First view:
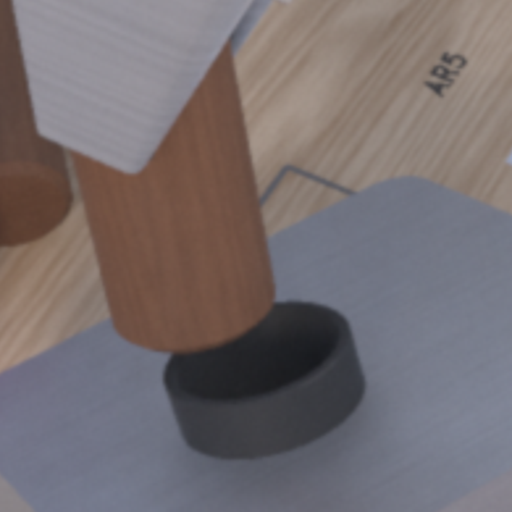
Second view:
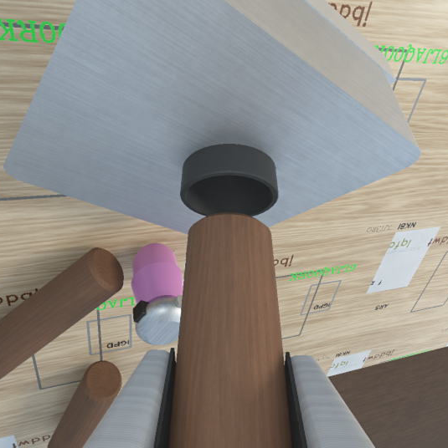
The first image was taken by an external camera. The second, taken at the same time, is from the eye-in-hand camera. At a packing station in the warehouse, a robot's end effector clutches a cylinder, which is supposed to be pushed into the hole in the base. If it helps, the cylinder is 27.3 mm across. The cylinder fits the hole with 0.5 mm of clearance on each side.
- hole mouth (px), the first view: [255, 351]
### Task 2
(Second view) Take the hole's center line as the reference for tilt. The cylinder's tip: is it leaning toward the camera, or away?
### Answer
away
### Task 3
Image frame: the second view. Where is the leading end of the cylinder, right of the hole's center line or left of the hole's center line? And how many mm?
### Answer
0 mm
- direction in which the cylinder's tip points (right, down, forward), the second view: [0.05, -0.73, 0.69]
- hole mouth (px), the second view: [228, 198]
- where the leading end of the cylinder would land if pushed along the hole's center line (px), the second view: [229, 210]
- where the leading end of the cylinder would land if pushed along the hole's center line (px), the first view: [208, 353]
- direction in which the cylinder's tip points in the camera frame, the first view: [0.19, 0.83, 0.52]
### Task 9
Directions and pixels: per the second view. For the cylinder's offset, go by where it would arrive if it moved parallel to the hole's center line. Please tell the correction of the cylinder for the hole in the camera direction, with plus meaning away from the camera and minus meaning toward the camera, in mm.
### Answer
-9 mm
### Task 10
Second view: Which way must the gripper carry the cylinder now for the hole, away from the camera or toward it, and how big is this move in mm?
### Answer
Toward the camera, 9 mm.
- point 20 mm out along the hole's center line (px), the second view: [229, 259]
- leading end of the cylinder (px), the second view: [229, 231]
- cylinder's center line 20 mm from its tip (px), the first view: [172, 206]
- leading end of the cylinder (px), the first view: [195, 314]
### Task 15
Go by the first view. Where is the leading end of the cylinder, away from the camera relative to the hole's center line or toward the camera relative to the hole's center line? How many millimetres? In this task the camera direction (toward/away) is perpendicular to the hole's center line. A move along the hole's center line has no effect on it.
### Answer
4 mm away
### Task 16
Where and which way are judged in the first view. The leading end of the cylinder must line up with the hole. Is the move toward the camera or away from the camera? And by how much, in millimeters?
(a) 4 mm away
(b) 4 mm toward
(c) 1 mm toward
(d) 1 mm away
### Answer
b
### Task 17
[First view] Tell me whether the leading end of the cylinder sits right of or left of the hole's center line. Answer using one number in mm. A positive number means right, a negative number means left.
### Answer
-7
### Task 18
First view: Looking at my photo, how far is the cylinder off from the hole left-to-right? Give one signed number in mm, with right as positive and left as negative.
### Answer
-7 mm
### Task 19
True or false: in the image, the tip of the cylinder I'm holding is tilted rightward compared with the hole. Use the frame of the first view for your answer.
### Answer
False
